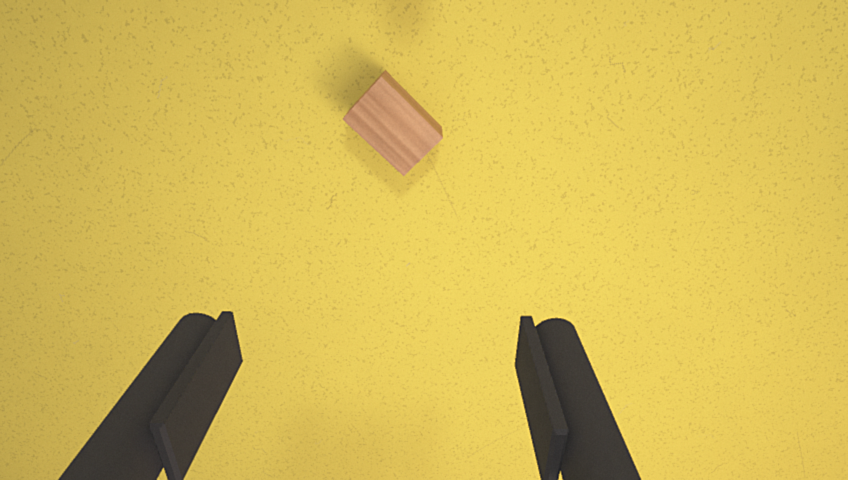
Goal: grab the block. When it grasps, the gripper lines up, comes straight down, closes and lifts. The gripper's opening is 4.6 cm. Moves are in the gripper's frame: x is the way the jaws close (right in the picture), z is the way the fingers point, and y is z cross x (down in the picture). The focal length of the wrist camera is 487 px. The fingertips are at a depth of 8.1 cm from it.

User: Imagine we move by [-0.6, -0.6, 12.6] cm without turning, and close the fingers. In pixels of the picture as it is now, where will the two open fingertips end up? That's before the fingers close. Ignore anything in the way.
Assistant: [332, 119] and [449, 121]

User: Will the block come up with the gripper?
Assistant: Yes.

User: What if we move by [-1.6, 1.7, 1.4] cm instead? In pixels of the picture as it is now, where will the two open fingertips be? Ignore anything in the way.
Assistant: [200, 357] and [421, 360]

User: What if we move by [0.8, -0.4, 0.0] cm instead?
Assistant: [285, 314] and [570, 318]

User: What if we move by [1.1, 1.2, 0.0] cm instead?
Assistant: [312, 391] and [572, 395]

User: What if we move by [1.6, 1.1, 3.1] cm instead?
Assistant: [361, 291] and [558, 294]
